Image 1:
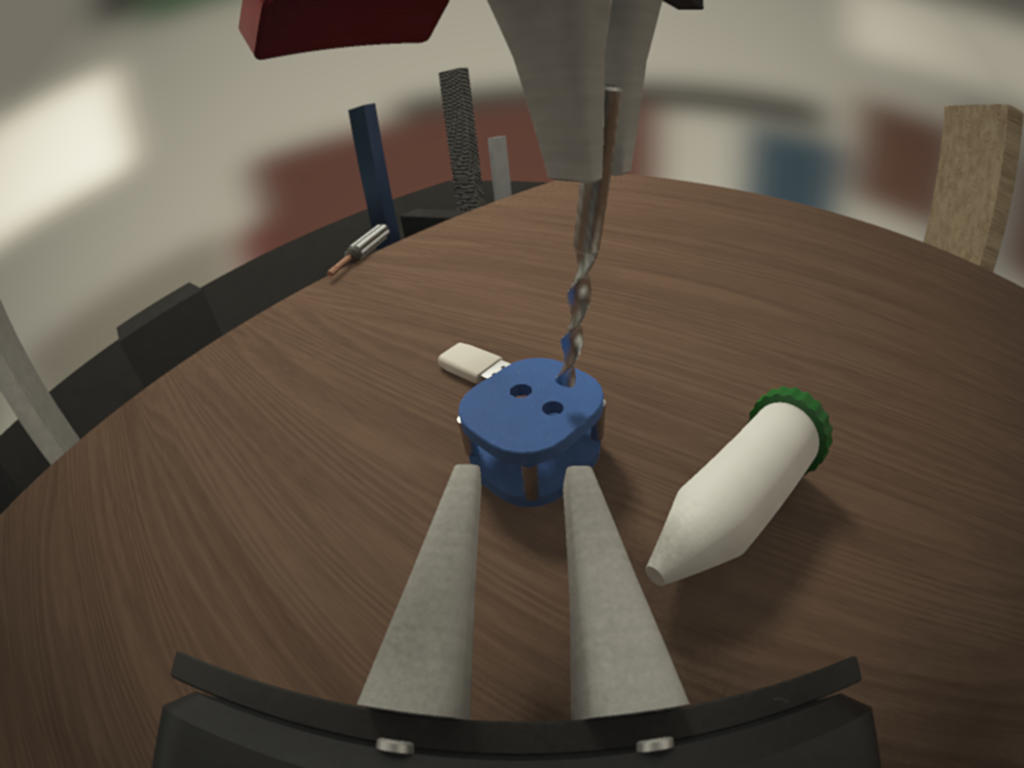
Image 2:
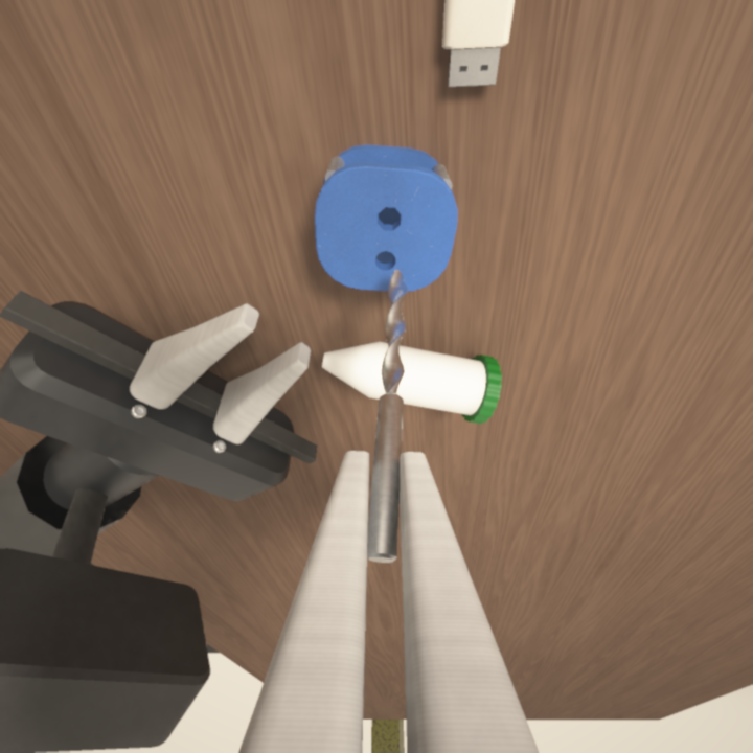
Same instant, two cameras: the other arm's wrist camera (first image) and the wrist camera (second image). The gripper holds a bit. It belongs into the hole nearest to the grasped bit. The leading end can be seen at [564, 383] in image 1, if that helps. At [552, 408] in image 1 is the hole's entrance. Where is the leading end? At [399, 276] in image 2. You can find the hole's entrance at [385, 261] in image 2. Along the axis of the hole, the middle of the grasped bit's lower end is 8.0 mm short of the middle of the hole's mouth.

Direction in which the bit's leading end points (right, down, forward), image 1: [-0.02, 0.67, 0.75]
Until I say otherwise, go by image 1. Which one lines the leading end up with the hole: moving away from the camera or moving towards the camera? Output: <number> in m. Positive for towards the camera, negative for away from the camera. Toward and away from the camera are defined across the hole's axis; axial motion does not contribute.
0.0025
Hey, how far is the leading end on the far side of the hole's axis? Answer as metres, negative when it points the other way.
0.0025
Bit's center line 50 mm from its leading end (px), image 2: [390, 406]
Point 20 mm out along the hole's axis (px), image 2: [386, 291]
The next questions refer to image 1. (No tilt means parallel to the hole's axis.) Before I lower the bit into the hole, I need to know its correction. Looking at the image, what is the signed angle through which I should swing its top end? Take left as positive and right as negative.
7°
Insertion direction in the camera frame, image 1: [0.09, 0.79, 0.61]
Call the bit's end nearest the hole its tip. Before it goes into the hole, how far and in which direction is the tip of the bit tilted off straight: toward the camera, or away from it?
10° away from the camera
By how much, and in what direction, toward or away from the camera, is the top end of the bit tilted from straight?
10° toward the camera
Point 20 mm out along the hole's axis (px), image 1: [550, 355]
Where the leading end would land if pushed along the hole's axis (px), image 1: [565, 402]
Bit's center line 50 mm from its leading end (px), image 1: [587, 239]
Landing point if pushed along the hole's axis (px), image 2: [398, 265]
